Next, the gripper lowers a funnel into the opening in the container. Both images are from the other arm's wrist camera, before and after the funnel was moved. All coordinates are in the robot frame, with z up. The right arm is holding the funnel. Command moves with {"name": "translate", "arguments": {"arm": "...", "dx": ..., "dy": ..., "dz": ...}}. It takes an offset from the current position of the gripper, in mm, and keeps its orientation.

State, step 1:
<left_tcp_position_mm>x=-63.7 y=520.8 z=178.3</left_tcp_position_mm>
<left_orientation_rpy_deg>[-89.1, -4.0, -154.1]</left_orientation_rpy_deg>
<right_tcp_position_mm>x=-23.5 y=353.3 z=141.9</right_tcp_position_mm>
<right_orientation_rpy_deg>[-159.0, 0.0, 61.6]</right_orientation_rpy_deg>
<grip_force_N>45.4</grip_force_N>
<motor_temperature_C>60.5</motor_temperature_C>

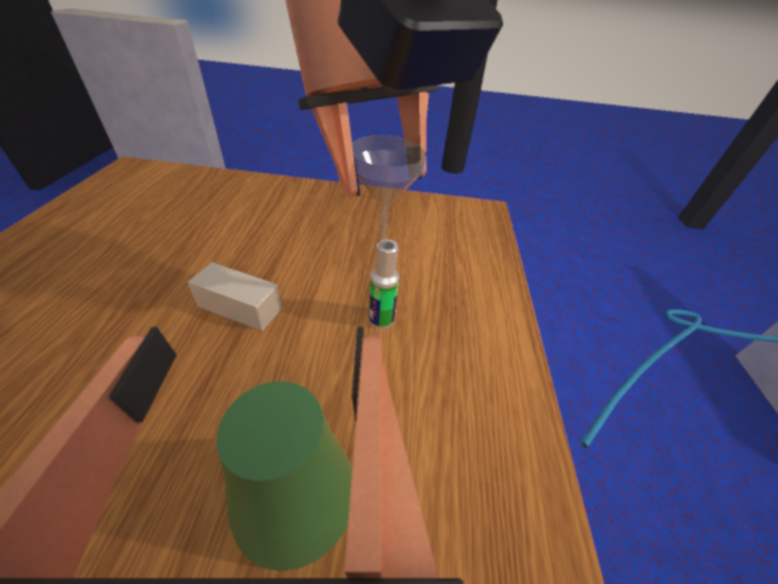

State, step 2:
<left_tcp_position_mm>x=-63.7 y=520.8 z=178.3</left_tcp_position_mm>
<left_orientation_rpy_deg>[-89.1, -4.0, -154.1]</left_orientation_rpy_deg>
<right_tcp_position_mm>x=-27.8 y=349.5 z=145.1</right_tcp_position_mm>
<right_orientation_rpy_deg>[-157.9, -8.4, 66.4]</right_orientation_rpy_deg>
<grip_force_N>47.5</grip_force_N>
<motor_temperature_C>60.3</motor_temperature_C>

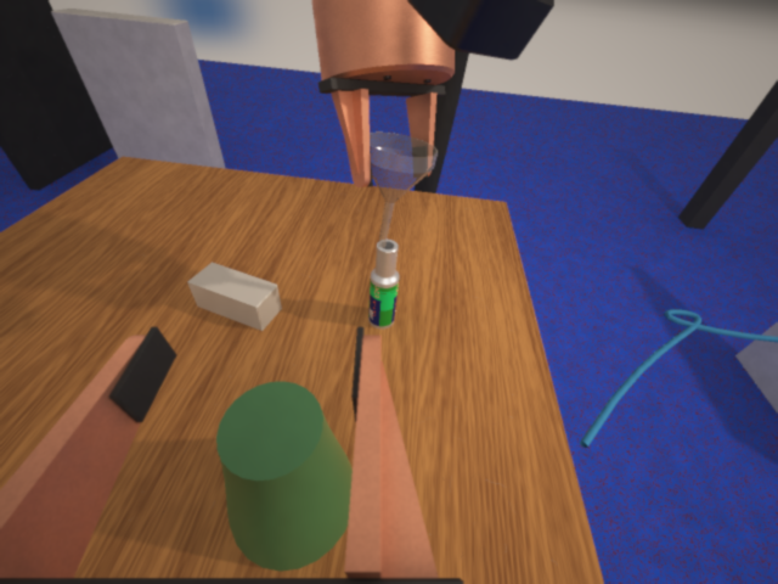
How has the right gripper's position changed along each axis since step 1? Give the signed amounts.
x=-4.3 y=-3.8 z=3.2

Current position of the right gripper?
x=-27.8 y=349.5 z=145.1

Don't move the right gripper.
{"name": "translate", "arguments": {"arm": "right", "dx": 0.0, "dy": 0.0, "dz": 0.0}}
